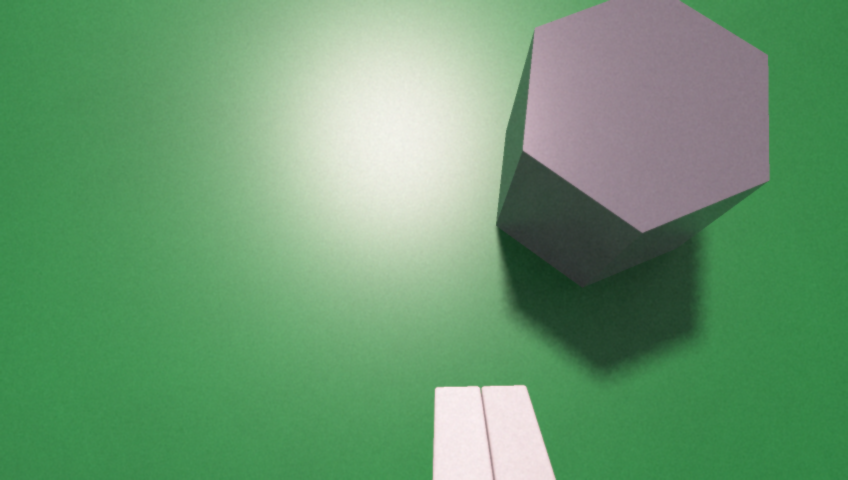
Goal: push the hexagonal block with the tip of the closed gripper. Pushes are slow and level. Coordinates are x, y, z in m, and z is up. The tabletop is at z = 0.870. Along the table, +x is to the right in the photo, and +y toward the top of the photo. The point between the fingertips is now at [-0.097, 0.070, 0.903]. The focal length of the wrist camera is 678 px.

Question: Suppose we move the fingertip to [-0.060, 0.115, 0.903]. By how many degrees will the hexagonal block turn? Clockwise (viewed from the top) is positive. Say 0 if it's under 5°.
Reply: -34

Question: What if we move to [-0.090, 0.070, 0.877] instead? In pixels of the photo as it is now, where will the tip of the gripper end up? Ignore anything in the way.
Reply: [502, 437]

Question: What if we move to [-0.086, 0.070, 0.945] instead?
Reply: [608, 439]
